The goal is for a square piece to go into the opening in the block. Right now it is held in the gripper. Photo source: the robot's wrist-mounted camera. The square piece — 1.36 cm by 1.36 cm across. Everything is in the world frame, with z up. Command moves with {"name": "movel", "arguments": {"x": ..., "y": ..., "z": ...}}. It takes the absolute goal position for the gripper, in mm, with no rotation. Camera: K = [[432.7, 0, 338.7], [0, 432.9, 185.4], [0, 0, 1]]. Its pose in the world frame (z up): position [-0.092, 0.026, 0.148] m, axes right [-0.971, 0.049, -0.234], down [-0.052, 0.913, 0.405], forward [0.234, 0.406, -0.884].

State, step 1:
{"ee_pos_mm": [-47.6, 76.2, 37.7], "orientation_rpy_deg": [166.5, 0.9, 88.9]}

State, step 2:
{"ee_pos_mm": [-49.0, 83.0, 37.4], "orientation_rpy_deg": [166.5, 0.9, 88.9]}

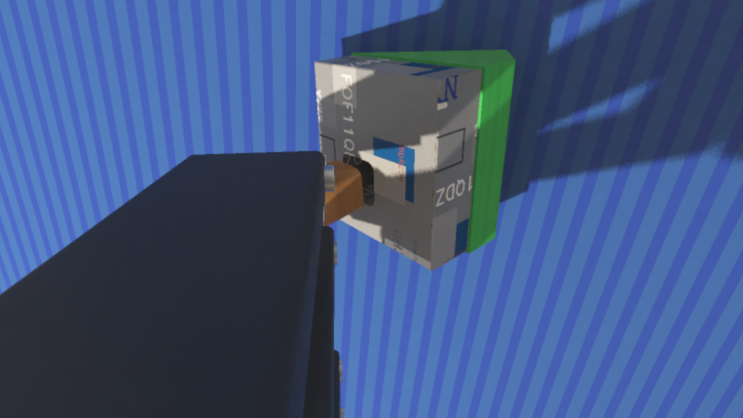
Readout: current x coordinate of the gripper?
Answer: -49.0
